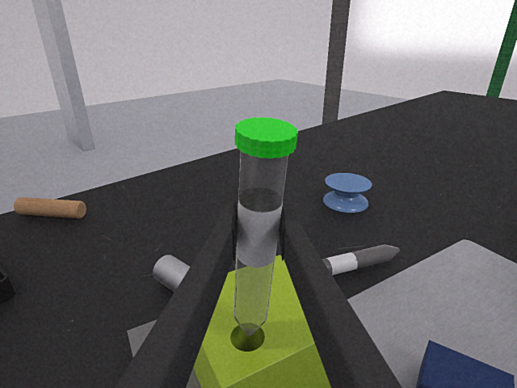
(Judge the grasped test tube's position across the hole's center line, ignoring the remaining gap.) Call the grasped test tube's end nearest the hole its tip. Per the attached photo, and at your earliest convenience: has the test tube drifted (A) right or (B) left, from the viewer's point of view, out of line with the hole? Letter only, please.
A

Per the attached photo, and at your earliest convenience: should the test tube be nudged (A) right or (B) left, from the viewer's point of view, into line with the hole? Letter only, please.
B

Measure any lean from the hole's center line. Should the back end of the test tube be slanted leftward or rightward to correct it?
It should be slanted leftward.

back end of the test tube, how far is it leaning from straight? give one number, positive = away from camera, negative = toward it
-6°
